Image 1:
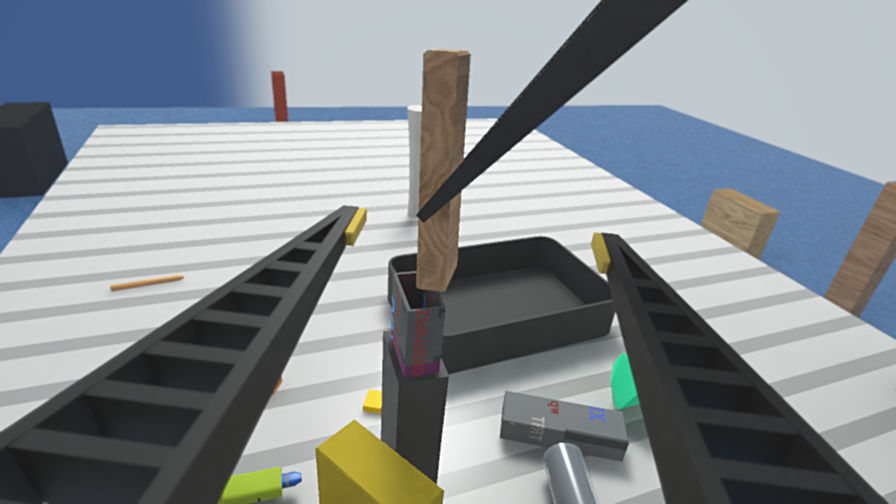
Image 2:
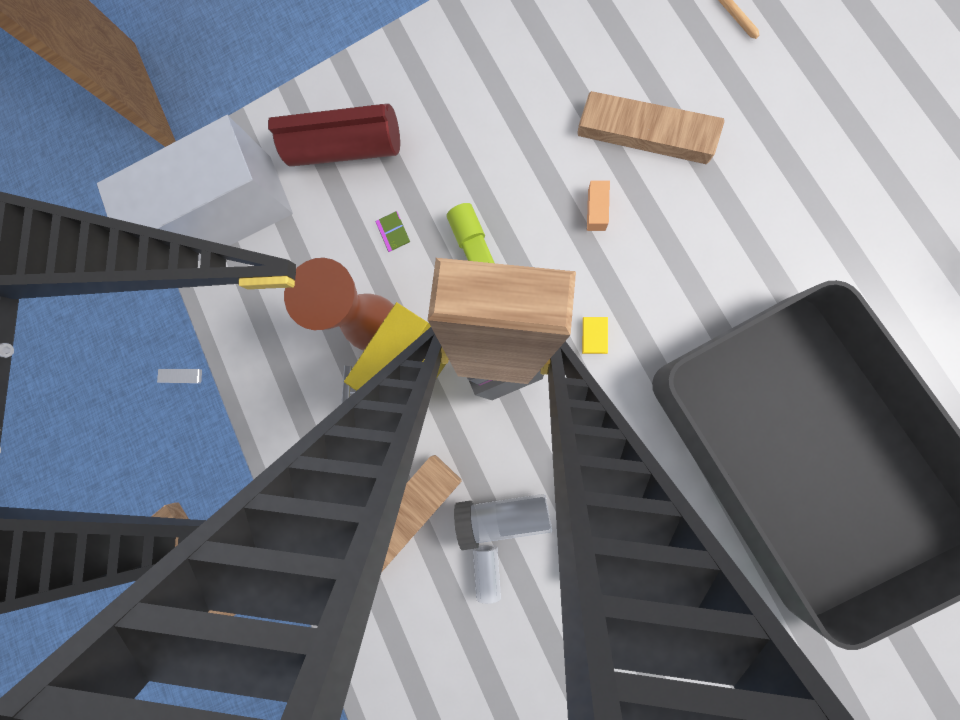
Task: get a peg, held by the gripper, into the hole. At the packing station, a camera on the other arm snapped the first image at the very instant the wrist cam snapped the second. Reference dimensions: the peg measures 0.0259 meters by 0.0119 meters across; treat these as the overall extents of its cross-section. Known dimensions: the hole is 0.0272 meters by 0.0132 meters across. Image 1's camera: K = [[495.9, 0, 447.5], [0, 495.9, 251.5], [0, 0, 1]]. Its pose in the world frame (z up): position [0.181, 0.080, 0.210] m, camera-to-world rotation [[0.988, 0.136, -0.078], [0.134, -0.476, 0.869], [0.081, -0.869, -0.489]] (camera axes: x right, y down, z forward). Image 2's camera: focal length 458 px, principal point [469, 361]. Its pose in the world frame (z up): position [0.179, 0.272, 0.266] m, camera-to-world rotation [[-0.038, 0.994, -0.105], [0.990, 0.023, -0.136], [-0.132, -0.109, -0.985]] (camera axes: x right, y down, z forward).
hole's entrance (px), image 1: [418, 289]
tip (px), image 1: [437, 278]
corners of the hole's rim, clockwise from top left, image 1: [396, 274], [424, 271], [441, 305], [410, 309]
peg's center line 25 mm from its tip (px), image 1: [440, 223]
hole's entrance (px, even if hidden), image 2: [495, 346]
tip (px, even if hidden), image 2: [494, 364]
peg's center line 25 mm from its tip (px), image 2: [495, 353]
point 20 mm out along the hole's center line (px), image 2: [491, 338]
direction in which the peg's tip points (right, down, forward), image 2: [0.04, 0.15, 0.99]
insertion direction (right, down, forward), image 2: [0.13, 0.11, 0.99]
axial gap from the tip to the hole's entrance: 0.0071 m
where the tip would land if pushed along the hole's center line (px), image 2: [495, 366]
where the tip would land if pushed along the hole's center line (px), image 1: [436, 291]

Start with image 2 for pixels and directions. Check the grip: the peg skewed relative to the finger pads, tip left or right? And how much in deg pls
0.0°

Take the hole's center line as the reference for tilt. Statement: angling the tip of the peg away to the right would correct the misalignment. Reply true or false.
true

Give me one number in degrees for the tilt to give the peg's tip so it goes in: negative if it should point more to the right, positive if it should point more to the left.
-5.4°

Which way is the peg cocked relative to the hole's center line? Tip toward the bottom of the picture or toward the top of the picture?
down

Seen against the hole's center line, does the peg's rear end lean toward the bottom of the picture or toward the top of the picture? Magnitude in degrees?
2.2° up

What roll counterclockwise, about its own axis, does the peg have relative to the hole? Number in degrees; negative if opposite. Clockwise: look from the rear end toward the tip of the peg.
-29.1

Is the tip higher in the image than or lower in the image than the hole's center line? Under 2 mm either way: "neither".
lower

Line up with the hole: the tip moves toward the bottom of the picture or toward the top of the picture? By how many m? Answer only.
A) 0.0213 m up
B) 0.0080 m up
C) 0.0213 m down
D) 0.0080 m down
B
